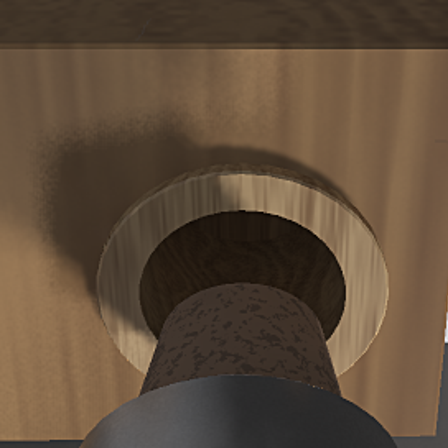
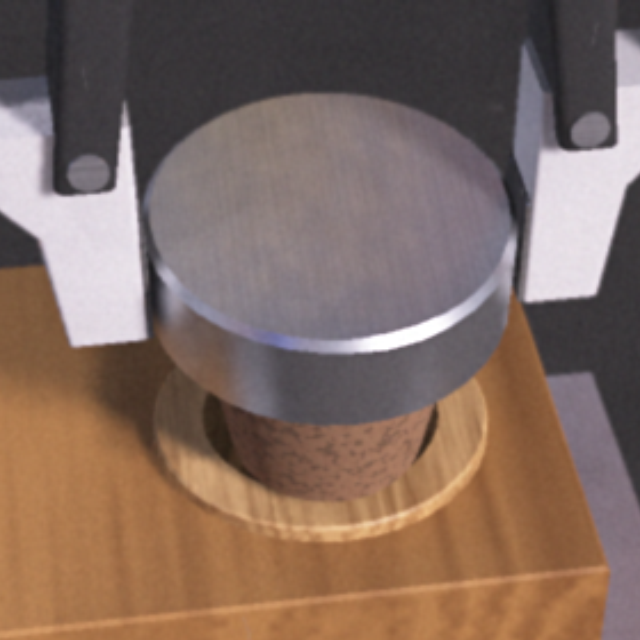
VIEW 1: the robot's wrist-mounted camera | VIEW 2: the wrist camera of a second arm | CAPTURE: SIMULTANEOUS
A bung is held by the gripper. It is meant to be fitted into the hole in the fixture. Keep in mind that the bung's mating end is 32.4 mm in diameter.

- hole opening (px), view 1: (242, 296)
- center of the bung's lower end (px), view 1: (242, 342)
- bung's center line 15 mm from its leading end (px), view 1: (240, 421)
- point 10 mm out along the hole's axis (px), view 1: (241, 340)
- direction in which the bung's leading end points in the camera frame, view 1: [-0.03, -0.52, 0.85]
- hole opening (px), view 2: (320, 412)
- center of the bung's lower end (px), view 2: (326, 429)
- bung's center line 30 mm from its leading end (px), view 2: (329, 265)
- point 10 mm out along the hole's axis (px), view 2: (319, 356)
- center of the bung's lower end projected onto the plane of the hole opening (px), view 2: (326, 444)
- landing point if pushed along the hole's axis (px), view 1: (242, 330)
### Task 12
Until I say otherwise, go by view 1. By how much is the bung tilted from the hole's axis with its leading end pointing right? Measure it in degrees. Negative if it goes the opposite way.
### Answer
-1
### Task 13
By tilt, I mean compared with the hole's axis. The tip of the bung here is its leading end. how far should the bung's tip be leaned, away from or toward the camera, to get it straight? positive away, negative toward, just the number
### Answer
+7°
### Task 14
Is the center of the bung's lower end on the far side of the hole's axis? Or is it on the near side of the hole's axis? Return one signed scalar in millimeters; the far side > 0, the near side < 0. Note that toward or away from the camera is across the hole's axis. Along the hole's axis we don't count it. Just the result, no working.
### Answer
6.7
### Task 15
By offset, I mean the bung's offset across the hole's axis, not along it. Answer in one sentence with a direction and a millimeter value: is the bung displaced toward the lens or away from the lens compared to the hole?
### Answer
It is displaced 6.7 mm away from the lens.
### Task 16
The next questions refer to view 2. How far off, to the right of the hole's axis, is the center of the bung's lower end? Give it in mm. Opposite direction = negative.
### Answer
0.8
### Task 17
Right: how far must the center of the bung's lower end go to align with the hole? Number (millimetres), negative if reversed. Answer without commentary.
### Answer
-0.8
